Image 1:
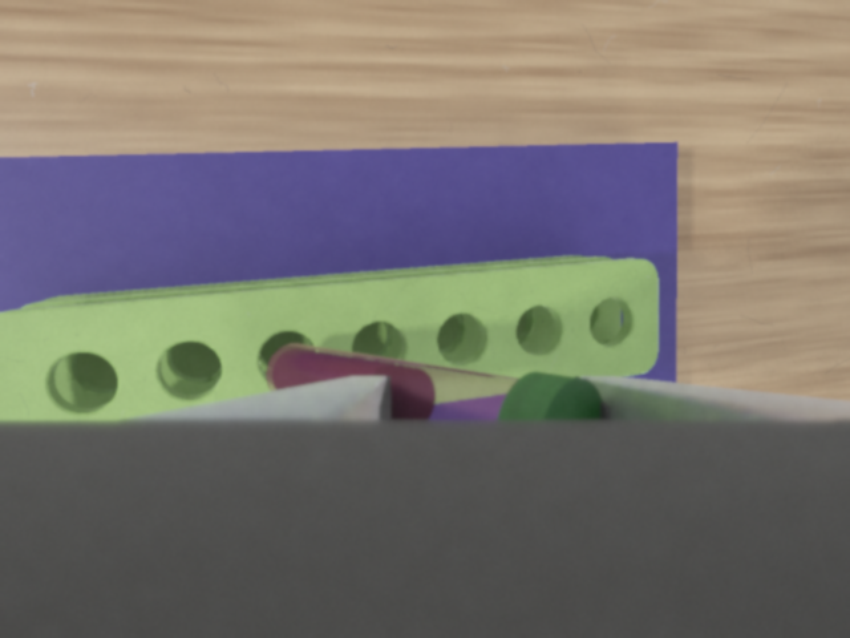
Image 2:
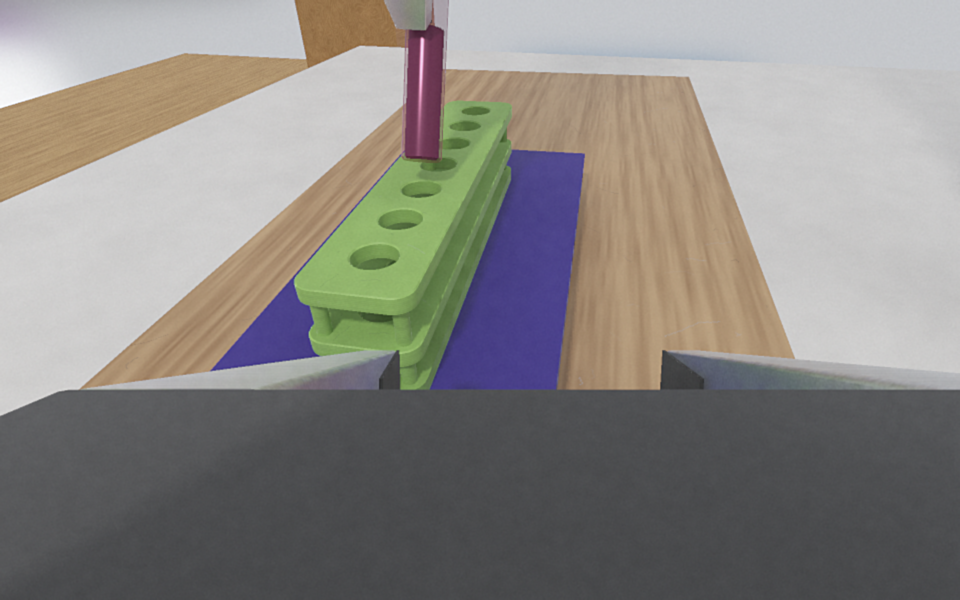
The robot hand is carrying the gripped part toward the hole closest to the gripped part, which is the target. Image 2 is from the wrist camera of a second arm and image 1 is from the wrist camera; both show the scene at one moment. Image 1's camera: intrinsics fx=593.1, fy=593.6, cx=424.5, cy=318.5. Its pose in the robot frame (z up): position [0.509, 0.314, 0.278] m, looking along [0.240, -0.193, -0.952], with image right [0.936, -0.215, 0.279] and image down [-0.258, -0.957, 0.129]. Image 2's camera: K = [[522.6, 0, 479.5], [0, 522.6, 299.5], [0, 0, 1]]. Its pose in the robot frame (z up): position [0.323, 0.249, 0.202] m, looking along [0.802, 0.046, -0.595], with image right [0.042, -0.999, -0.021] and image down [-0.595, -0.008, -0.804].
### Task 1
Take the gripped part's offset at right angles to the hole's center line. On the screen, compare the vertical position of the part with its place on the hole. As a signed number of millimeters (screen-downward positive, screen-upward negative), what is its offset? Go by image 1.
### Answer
+1.1 mm
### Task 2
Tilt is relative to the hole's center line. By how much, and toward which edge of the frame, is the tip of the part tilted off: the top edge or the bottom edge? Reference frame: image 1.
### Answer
2.6° toward the bottom edge
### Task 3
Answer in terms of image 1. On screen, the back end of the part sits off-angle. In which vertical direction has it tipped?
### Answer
Up
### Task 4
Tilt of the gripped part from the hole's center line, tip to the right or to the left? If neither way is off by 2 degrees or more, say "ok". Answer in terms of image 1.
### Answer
Left
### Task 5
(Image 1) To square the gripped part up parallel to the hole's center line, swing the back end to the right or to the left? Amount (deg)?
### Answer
Left, 27.1 degrees
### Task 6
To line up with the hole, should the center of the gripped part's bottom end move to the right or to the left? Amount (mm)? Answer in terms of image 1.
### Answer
Right, 0.1 mm
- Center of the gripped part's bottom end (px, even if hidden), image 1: (291, 372)
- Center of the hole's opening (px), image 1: (288, 359)
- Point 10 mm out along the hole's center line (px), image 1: (291, 367)
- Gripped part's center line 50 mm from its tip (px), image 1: (428, 403)
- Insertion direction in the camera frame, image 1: [-0.28, -0.13, 0.95]
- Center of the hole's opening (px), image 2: (421, 188)
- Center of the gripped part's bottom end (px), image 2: (421, 160)
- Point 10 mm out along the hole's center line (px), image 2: (419, 163)
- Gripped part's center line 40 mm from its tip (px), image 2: (425, 46)
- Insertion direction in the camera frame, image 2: [0.02, 0.80, 0.59]
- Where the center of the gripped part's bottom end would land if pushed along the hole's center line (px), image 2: (424, 188)
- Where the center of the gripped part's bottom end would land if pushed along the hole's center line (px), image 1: (288, 363)
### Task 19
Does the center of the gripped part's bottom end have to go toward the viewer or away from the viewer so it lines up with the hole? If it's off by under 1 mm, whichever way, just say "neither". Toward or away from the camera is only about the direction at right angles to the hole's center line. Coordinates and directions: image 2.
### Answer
neither
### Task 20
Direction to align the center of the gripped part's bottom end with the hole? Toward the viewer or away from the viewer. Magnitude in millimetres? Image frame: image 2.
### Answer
Away, 0.5 mm
